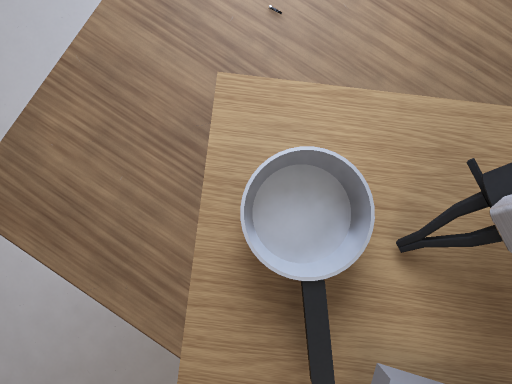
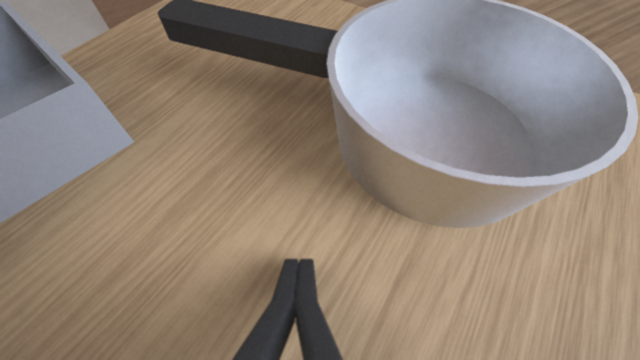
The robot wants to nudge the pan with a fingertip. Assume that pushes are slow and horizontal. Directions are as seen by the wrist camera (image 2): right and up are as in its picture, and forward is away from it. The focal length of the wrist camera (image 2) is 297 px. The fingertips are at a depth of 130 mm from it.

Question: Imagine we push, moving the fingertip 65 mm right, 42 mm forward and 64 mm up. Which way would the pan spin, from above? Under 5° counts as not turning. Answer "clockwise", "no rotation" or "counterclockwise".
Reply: no rotation

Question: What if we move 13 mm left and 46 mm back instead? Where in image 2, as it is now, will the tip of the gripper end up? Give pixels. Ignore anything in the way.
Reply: (240, 320)
